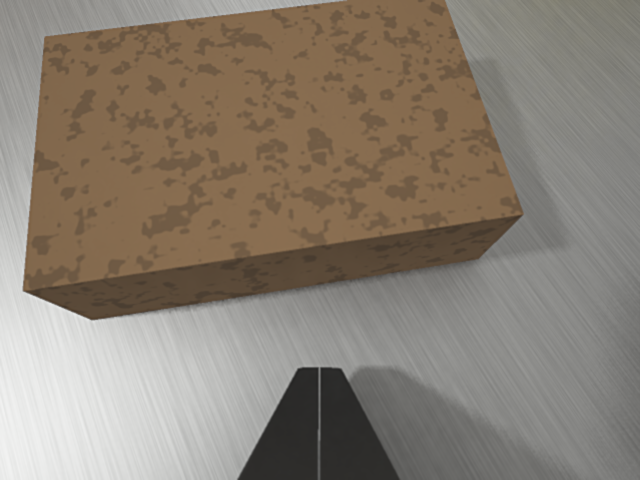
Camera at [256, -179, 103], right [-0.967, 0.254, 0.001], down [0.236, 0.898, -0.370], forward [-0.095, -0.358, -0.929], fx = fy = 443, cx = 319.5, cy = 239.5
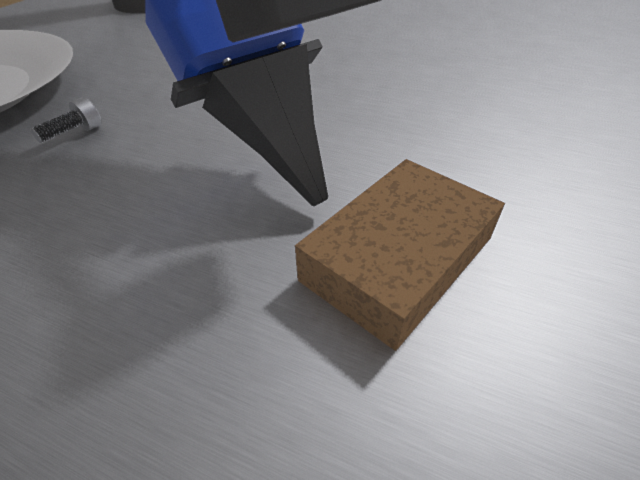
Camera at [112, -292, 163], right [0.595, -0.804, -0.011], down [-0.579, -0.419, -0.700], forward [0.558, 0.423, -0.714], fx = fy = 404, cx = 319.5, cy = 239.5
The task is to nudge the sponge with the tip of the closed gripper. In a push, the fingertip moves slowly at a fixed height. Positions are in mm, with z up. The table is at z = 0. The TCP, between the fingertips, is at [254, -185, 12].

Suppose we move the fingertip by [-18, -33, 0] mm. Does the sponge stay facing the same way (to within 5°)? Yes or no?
No

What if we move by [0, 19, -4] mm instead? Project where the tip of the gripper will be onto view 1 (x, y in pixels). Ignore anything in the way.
[344, 478]

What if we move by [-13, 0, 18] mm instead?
[398, 348]
